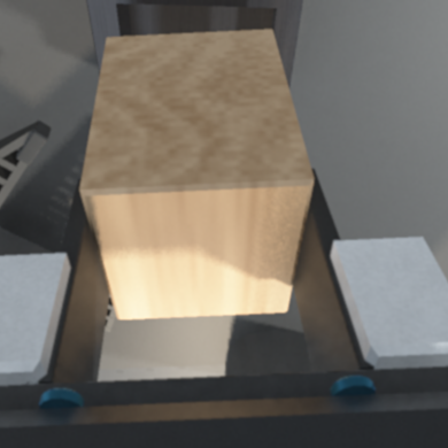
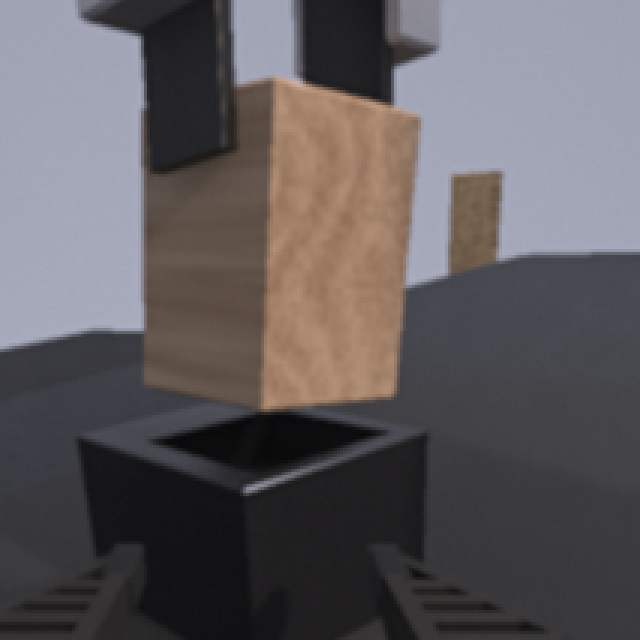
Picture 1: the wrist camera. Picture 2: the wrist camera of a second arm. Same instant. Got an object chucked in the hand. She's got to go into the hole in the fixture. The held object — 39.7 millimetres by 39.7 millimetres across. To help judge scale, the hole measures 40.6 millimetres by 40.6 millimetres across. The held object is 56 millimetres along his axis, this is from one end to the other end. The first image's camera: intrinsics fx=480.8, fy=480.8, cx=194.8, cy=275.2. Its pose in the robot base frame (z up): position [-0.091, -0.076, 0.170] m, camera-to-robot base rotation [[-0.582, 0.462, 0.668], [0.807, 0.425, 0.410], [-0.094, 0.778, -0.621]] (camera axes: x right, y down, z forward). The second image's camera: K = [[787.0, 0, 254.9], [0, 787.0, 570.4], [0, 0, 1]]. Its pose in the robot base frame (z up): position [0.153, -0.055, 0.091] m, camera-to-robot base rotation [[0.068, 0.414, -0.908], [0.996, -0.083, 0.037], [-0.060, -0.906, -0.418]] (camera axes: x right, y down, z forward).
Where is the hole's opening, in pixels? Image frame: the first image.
[196, 81]

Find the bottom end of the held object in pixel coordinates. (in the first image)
[192, 105]

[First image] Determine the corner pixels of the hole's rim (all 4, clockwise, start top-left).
[115, 3], [276, 8], [261, 145], [133, 138]

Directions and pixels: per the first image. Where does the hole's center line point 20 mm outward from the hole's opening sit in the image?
[188, 122]

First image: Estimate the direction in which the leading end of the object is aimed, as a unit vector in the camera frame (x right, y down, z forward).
[-0.03, -0.78, 0.62]

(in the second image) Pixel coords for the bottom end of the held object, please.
[268, 393]

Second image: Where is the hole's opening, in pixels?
[267, 436]

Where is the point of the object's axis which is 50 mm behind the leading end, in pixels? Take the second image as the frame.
[278, 142]

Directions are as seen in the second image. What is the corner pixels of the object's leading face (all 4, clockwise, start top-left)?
[149, 387], [272, 379], [388, 398], [262, 411]

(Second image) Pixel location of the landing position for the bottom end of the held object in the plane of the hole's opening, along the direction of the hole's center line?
[270, 437]

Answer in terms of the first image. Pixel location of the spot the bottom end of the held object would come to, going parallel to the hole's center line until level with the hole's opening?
[196, 85]

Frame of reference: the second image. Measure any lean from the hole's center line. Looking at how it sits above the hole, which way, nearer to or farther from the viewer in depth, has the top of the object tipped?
Away from the viewer

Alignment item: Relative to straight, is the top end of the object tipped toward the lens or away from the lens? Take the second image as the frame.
The top end is tipped 4° away from the lens.

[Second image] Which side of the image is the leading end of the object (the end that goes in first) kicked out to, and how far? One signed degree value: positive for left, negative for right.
6°

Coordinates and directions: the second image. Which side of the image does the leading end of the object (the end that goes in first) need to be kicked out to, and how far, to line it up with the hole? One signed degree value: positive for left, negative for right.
-6°

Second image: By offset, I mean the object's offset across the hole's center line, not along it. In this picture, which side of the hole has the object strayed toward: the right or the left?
It has strayed toward the right.

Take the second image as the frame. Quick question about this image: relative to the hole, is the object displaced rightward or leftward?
It's displaced rightward.

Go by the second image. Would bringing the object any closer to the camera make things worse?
Yes

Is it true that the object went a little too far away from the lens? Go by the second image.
No

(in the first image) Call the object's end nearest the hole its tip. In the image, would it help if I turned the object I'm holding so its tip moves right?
Yes
